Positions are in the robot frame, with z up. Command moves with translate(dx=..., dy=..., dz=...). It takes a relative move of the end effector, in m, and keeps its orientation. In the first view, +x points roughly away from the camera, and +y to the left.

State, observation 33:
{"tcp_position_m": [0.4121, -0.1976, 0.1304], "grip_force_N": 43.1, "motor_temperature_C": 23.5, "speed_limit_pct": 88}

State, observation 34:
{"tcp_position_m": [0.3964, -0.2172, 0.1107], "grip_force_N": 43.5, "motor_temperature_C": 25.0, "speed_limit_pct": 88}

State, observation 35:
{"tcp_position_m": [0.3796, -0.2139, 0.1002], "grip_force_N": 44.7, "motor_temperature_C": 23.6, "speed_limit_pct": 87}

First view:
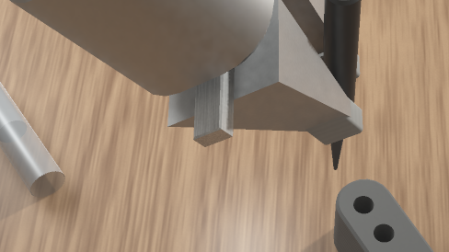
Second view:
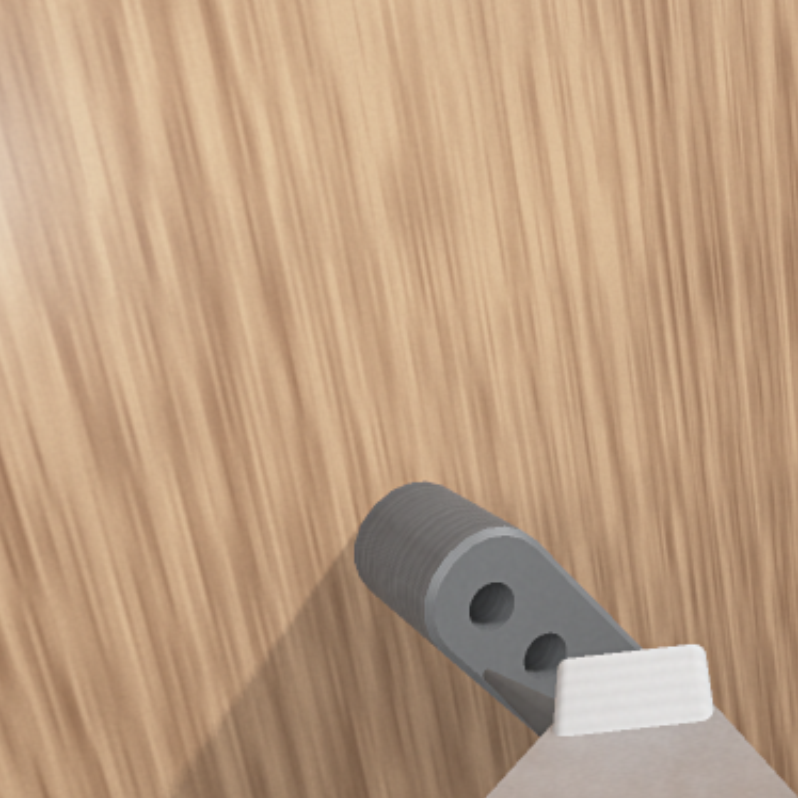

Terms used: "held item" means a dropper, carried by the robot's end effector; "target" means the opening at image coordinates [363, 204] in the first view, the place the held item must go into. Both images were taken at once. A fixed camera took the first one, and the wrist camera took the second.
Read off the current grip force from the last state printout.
44.7 N
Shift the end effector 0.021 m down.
translate(dx=0.0000, dy=0.0000, dz=-0.0210)
